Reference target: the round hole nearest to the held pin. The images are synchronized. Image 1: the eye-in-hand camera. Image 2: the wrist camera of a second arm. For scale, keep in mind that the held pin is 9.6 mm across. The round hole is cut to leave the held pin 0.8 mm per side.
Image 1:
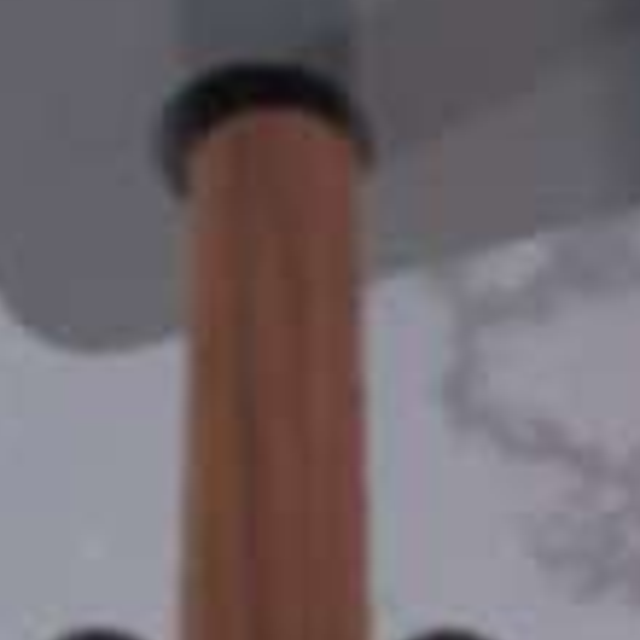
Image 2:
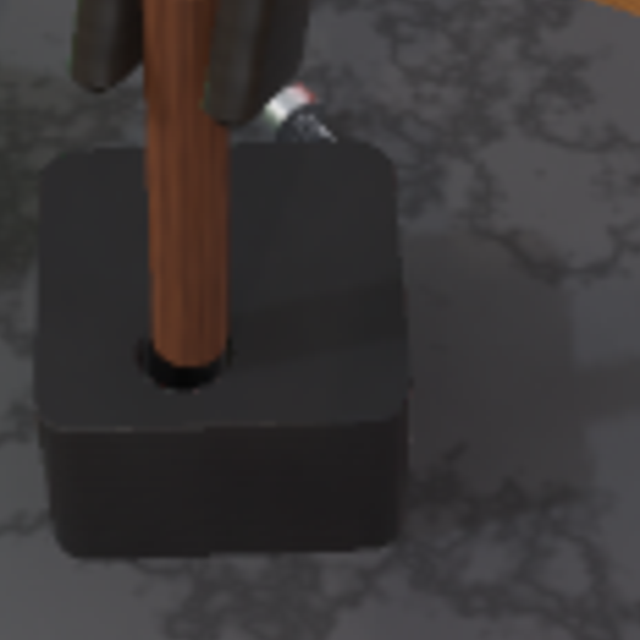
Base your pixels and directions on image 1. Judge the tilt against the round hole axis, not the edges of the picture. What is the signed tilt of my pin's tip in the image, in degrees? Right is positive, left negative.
-2°

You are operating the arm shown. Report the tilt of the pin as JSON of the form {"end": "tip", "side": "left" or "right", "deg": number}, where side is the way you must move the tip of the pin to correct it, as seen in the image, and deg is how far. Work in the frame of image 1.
{"end": "tip", "side": "right", "deg": 2}

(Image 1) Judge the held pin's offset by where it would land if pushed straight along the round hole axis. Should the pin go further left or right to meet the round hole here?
left

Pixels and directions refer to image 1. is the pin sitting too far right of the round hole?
yes

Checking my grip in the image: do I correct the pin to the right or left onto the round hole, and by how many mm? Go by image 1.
Left, 1 mm
